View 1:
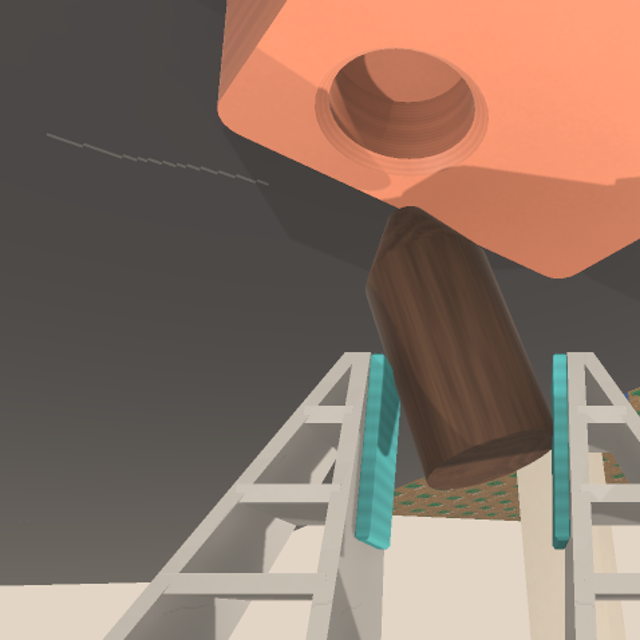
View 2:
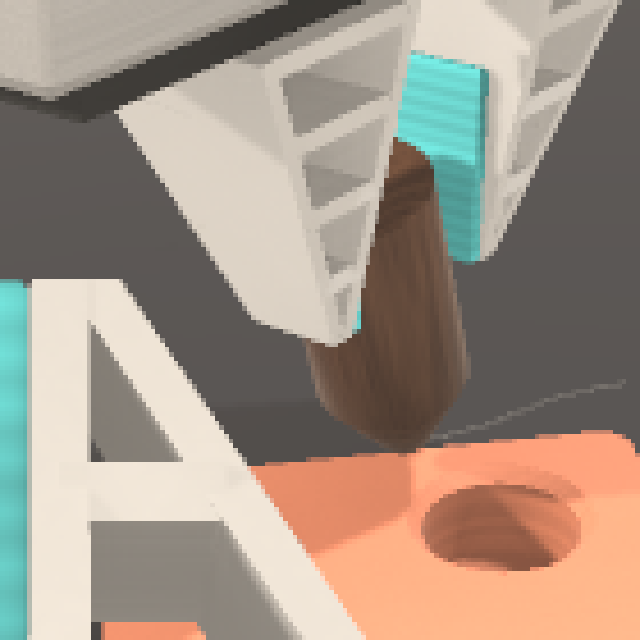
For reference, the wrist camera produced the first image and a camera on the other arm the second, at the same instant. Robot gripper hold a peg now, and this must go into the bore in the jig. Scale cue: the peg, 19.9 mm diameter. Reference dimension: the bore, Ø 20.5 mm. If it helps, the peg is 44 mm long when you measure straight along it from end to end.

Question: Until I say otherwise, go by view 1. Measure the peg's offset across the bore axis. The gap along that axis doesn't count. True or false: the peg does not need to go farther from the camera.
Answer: True
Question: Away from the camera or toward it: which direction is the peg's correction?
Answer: Toward the camera.
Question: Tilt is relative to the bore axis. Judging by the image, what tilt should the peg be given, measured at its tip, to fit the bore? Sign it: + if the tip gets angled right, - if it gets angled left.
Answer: 15°
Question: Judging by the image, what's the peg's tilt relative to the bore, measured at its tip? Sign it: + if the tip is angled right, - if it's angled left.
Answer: -15°
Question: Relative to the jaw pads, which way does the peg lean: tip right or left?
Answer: left
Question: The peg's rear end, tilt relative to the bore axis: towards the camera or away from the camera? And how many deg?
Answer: 4° towards
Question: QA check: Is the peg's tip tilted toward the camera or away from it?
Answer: The tip is tilted 4° away from the camera.
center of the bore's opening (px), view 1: [404, 119]
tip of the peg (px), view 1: [406, 219]
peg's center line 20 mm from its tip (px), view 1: [443, 320]
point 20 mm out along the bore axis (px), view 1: [407, 239]
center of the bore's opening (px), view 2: [500, 516]
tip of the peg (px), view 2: [405, 436]
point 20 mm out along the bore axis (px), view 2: [502, 385]
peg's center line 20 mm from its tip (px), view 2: [382, 330]
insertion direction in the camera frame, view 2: [0.10, 0.83, 0.55]
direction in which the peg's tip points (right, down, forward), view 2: [0.26, 0.67, 0.69]
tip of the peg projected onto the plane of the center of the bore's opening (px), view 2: [406, 465]
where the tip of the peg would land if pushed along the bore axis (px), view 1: [405, 196]
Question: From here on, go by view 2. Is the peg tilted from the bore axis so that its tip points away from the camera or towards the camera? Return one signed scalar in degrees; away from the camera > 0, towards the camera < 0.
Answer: +14
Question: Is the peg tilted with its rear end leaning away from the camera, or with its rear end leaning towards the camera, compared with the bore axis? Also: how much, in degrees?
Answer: 14° towards
